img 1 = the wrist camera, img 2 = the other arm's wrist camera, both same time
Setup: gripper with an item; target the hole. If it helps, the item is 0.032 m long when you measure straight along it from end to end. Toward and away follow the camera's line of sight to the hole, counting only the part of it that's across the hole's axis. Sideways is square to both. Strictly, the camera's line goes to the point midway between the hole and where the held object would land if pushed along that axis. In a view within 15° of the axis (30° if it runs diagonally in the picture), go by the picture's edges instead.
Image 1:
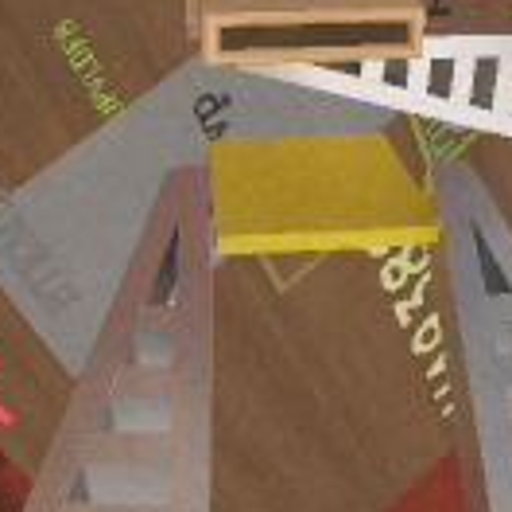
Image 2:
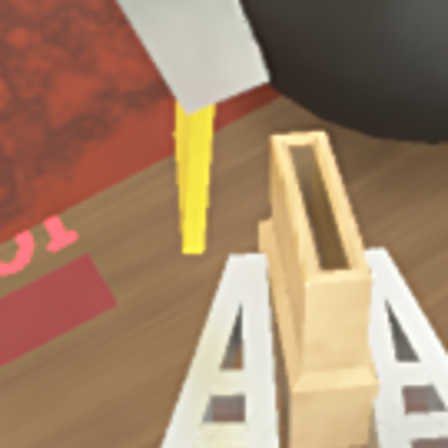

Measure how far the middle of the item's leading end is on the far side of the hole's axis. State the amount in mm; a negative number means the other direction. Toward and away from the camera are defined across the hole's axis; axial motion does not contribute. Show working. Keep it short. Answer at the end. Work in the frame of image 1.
Image 1: leading end at (294, 144), hole at (315, 37)
Image 2: leading end at (187, 190), hole at (316, 197)
Let g be the gap along the axis, d the offset away from image 1's camera, and s the offset to the right in image 1
s ≈ -7.3 mm
In image 1 it looks 11.8 mm out along the axis: 0.36 g + 0.93 d + 0.07 s = 11.8
In image 2 it looks 0.5 mm out along the axis: 0.81 g - 0.29 d - 0.51 s = 0.5
Solving: g = 0.7 mm, d = 13.0 mm
Answer: 13.0
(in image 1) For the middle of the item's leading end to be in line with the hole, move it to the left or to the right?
Right
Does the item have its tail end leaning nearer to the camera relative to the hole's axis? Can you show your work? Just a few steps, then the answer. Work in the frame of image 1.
If it were straight, the item would be seen about 26° from end-on
It's seen about 20° from end-on
Its tail end leans 26 - 20 = 6° nearer to the camera, so its leading end points further from the camera
Answer: Yes
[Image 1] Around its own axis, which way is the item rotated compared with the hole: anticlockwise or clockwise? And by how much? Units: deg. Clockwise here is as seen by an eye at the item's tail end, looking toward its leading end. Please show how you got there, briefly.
Across its leading end, its midline runs from (204, 147) to (383, 140)
Matched to the hole, that would run from (204, 147) to (383, 140)
So it's rolled about 0°
Answer: 0°
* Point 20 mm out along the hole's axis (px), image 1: (341, 96)
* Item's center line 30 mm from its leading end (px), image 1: (327, 233)
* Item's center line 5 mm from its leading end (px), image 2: (189, 153)
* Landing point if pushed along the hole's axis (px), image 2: (187, 194)
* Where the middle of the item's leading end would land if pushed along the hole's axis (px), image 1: (294, 142)
